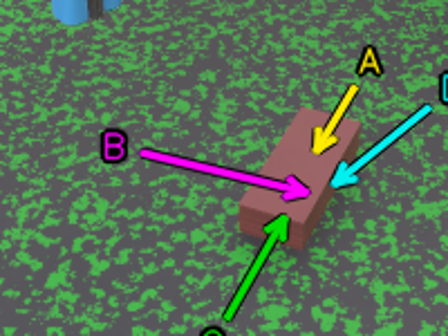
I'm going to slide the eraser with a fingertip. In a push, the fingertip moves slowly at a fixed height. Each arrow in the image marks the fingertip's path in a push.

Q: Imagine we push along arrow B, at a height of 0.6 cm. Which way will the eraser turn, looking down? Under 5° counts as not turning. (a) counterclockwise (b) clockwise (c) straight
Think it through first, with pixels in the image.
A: The push goes from [143, 153] to [305, 192].
In the image, it goes mostly right.
The center of mass is at [302, 174].
The push's line passes below the center of mass.
Pushing right, below the center of mass, turns it counterclockwise.
Answer: a
